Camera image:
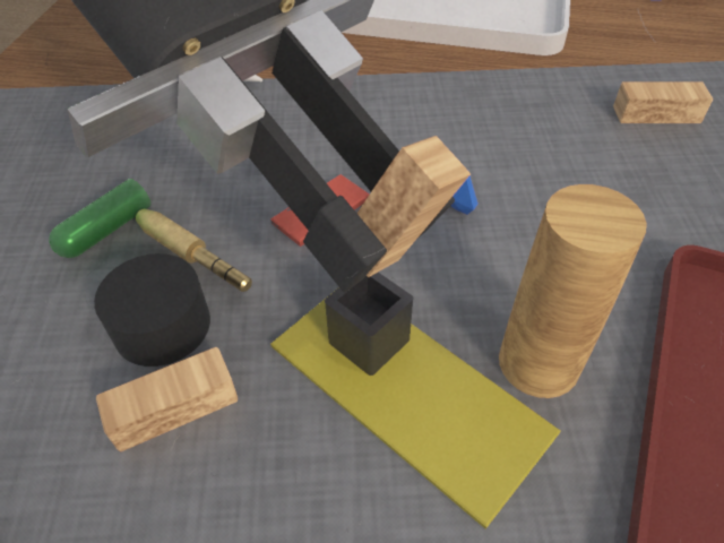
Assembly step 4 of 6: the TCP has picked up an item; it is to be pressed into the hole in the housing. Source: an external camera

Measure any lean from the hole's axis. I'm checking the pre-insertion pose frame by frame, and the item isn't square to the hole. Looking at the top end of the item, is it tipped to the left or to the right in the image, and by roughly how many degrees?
To the right, about 26°

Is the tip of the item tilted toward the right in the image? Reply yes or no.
no

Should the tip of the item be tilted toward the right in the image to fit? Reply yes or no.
yes

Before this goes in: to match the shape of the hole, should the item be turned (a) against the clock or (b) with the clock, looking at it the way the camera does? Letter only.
a

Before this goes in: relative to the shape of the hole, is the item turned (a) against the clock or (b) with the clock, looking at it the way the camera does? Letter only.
b

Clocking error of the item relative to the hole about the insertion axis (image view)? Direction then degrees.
CW 3 deg

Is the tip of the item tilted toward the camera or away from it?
away
